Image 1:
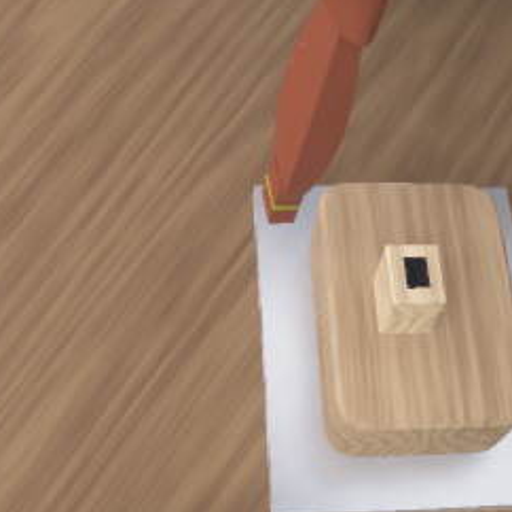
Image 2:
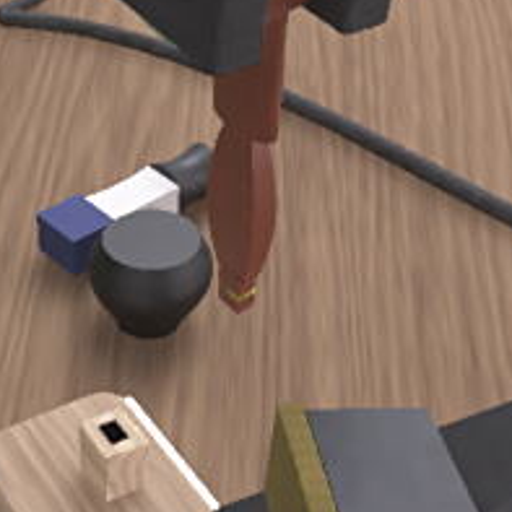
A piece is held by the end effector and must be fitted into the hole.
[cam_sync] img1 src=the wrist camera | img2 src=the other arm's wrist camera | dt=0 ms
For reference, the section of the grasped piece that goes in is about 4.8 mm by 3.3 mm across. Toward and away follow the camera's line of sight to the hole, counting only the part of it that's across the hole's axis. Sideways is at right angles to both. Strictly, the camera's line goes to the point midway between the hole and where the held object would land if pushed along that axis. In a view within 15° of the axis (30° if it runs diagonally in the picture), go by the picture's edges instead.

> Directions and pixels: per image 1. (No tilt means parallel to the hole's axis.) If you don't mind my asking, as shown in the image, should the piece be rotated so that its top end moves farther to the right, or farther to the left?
Its top end should move 5° farther to the left.
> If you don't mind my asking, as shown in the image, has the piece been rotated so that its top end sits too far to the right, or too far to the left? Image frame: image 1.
Its top end sits 5° too far to the right.
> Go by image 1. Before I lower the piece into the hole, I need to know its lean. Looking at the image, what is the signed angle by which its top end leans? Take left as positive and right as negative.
-5°
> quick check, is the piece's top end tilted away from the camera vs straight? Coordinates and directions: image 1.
yes
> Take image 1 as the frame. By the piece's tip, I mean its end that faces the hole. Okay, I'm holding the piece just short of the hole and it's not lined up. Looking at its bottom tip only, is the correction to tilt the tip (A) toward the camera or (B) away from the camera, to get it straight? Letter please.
B
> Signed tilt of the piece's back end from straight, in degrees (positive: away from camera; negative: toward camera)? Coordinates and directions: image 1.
+7°
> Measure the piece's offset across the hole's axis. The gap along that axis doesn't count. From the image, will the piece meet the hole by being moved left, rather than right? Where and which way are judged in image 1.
No
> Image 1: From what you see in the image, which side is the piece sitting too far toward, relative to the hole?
The left
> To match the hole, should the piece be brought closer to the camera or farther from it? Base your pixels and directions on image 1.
Farther
